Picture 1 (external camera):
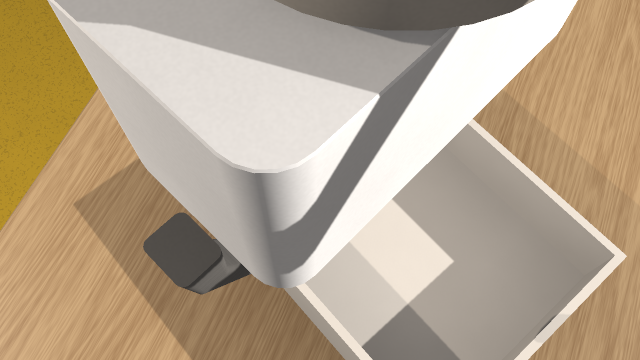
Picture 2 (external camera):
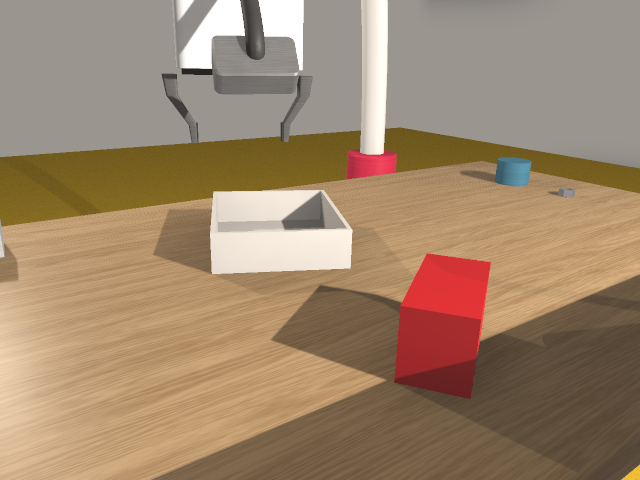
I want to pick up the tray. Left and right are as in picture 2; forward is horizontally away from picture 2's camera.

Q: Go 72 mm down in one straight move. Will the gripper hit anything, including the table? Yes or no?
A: No
